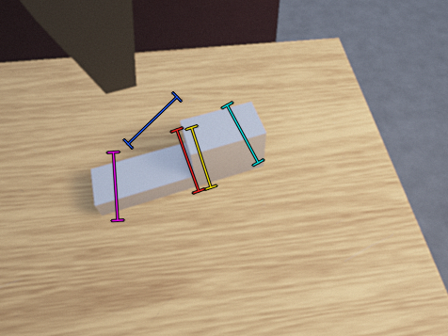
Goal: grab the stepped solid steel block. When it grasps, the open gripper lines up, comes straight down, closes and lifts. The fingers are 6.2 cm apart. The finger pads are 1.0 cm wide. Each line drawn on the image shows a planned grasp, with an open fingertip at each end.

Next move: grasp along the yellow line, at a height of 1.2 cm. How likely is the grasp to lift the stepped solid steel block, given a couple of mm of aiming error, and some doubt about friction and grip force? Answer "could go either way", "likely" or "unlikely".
likely
